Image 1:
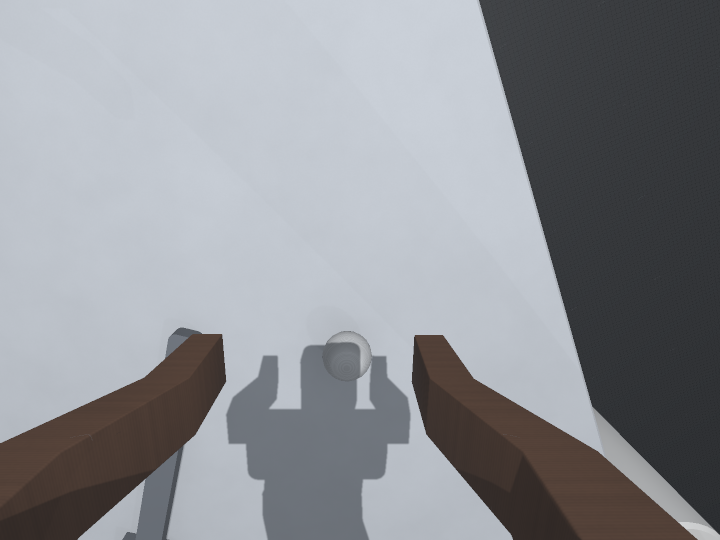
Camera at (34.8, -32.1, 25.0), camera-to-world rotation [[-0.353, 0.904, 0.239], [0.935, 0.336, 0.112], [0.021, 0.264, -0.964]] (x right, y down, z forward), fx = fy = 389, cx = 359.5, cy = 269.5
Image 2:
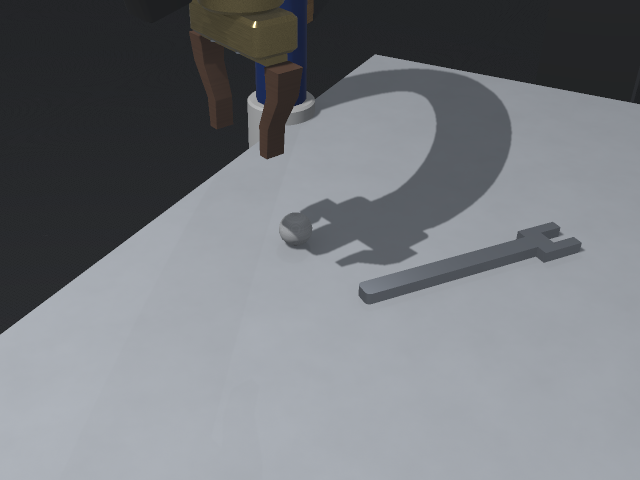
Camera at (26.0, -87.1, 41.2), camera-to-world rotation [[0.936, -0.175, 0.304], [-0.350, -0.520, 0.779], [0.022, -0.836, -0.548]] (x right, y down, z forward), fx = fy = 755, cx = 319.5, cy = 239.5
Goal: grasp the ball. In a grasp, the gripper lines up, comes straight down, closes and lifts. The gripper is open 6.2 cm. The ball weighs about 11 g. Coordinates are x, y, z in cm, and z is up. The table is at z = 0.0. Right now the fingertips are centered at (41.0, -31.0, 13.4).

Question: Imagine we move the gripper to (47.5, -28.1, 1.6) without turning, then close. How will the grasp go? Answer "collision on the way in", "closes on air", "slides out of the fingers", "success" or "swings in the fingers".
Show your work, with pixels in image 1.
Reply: Open fingertips: (295, 369) and (388, 369)
Their height above the table: 1.6 cm
Way in: clear.
The fingers overlap it by 1.7 cm from their tips.
Width at the pads: 3.1 cm
Once gripped, the pads press on it about 10° from head-on.
Weight: about 11 g
Center of mass: (347, 355), 0.9 cm horizontally from the middle of where it's gripped
The pads can hold that.
Answer: success
